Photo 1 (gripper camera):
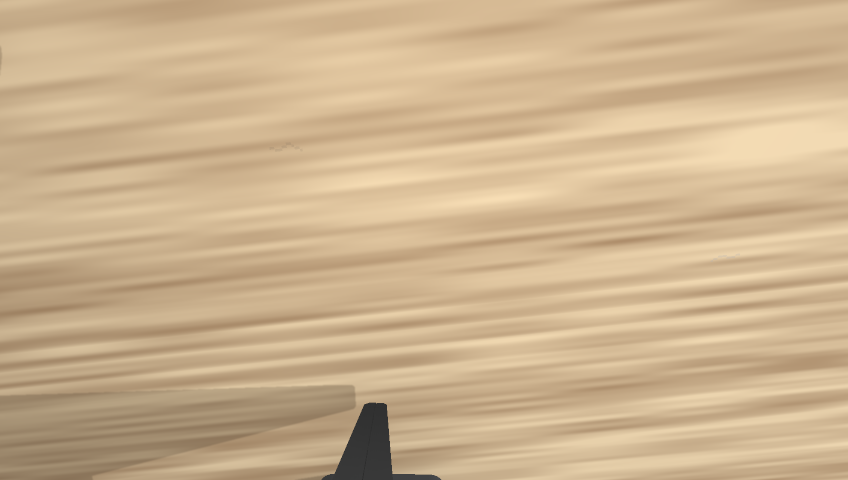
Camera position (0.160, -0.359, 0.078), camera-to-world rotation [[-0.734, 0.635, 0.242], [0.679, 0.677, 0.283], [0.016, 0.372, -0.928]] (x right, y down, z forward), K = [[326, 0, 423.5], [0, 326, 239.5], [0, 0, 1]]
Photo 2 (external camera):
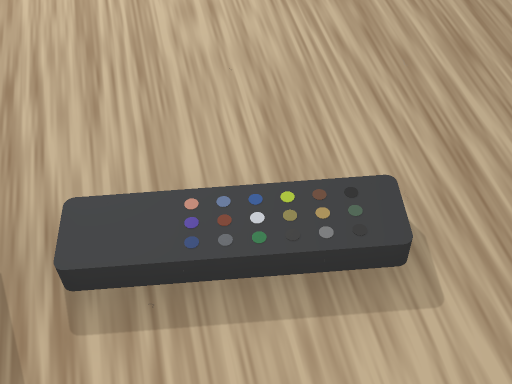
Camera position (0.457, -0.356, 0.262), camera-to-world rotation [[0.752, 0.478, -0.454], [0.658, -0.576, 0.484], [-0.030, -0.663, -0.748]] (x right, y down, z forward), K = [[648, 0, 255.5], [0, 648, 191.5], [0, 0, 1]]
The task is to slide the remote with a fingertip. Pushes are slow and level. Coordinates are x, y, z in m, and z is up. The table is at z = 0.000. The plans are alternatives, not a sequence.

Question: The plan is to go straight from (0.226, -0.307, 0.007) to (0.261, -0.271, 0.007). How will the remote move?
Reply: It slides along with almost no turn.

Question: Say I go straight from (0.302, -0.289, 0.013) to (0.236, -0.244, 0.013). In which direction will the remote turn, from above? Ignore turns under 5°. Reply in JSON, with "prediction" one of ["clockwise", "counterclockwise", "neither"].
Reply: {"prediction": "clockwise"}

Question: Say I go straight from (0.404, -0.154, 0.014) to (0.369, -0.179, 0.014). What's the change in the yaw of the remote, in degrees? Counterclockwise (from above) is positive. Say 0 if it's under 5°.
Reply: 0

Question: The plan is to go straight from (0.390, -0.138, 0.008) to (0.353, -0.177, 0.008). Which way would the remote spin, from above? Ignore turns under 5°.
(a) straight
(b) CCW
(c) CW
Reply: a

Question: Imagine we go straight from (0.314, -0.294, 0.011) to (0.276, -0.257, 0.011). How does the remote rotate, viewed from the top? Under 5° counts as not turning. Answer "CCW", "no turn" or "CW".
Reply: CW
